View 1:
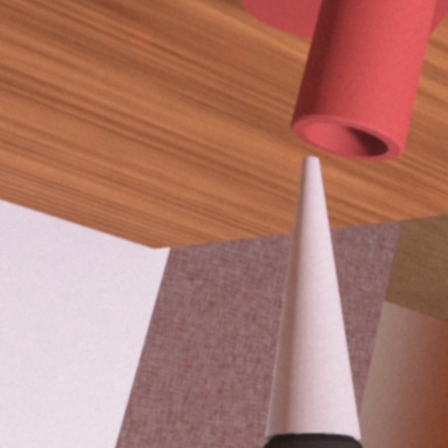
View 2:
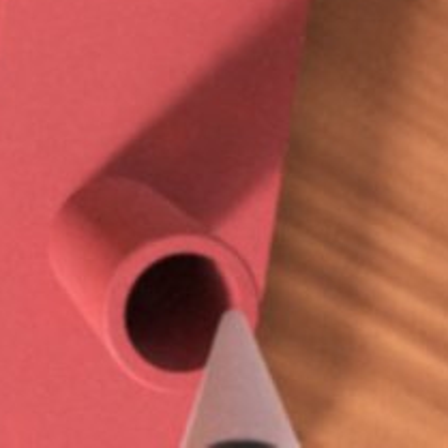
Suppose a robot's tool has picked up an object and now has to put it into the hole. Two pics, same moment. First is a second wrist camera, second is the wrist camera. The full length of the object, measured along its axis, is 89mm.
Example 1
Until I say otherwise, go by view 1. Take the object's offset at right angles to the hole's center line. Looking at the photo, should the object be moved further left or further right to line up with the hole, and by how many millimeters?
Further right, 4 mm
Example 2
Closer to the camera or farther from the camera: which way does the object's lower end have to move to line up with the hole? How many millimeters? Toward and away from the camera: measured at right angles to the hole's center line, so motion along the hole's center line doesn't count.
0 mm
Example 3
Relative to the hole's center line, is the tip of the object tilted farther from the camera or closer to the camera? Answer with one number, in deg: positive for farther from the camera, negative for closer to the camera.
9
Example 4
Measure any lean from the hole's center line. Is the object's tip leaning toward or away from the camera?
It's leaning away from the camera.
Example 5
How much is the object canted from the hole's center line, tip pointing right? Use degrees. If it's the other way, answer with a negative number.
-13
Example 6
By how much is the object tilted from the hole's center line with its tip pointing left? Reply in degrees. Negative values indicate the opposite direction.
13
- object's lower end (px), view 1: (310, 160)
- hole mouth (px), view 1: (345, 140)
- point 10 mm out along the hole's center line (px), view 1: (329, 208)
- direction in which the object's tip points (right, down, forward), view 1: [0.00, -0.93, 0.37]
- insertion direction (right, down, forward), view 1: [0.23, -0.95, 0.22]
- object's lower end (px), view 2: (233, 321)
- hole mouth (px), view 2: (183, 312)
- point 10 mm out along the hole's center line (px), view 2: (206, 335)
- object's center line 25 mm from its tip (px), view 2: (238, 436)
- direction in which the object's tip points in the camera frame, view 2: [0.00, -0.14, 0.99]
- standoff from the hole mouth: 4 mm
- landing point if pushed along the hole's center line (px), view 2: (223, 312)
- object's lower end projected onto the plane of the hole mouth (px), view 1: (316, 133)
